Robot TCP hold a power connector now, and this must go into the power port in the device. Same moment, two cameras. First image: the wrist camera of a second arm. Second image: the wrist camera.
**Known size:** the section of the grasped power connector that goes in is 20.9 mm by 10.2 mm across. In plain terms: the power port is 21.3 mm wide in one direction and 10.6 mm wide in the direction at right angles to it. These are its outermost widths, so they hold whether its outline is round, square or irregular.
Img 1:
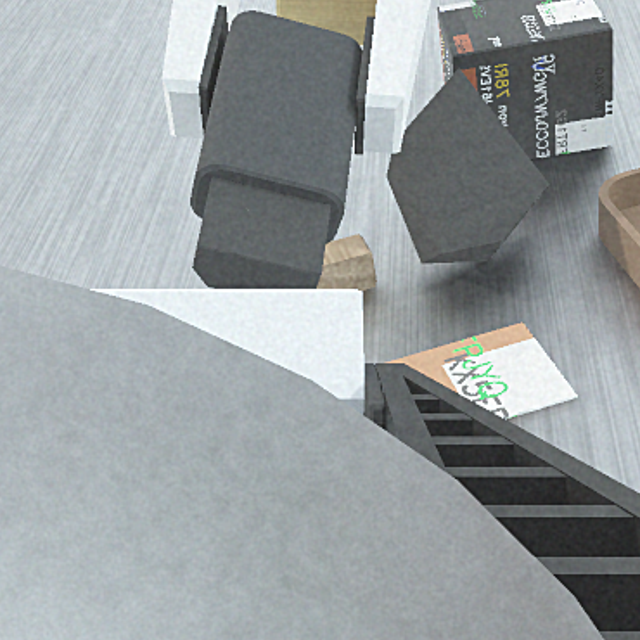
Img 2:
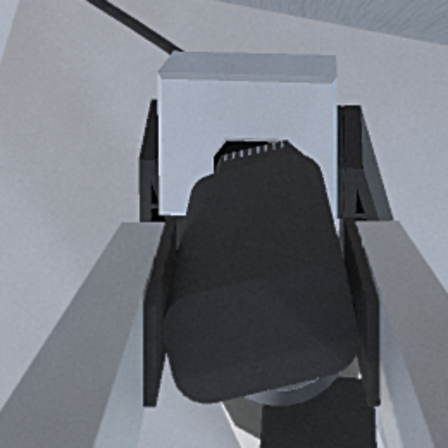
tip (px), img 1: (254, 279)
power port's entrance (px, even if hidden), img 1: (235, 339)
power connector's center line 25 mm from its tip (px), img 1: (273, 171)
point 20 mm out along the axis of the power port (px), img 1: (240, 236)
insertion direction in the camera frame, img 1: [0.00, 0.88, -0.47]
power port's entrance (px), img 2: (257, 162)
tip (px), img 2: (259, 169)
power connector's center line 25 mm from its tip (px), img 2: (259, 224)
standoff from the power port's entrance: 15.3 mm
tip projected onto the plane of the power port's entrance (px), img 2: (265, 140)
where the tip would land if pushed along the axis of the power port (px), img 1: (251, 357)

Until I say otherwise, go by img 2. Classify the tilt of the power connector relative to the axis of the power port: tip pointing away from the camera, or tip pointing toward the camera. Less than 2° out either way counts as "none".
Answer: away

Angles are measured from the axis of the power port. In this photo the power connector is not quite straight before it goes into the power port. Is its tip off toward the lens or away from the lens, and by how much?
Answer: Away from the lens, 5°

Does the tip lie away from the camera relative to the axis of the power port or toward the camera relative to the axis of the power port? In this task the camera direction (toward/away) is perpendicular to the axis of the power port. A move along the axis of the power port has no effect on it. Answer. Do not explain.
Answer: toward

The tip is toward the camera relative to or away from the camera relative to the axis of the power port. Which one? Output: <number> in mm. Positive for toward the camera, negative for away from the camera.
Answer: 5.8

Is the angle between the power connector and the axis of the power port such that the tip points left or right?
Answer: left

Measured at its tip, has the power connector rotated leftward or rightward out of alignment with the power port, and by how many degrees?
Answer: Leftward, 5°

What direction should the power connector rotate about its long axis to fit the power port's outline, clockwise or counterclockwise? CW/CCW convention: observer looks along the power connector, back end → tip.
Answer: clockwise

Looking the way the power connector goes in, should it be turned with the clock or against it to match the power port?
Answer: With it

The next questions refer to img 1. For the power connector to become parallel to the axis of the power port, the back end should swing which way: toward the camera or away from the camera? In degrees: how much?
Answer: toward, 3°

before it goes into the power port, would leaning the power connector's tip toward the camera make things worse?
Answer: yes

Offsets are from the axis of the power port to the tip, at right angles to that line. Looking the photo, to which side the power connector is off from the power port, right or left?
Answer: Right

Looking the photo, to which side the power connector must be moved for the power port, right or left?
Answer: Left
